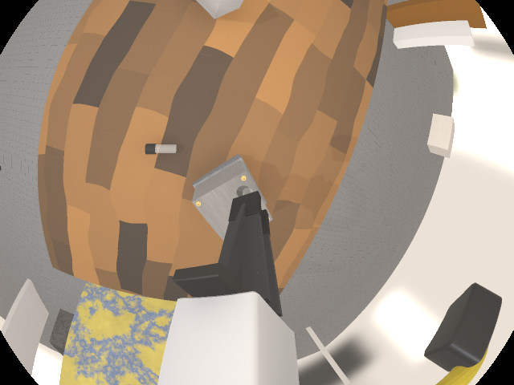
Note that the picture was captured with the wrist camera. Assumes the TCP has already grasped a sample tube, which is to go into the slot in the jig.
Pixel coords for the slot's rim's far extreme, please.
[245, 197]

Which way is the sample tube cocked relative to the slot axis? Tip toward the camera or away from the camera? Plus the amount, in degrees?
Can't tell exactly from this view: somewhere between 22° toward and 29° away. A closer look or another angle would help.

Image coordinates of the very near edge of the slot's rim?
[241, 185]

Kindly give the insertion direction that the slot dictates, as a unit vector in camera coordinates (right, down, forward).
[-0.20, -0.43, 0.88]

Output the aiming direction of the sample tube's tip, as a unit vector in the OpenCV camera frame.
[-0.20, -0.43, 0.88]

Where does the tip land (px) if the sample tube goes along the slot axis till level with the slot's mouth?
[246, 190]

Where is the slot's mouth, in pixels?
[243, 191]

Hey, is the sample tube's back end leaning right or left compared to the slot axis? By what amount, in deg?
Unclear from this view: probably between 45° left and 6° right. I'd look again from closer, or from another side.

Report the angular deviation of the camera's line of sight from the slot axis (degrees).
27

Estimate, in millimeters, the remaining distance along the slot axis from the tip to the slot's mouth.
2.9 mm

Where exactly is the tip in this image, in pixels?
[247, 192]
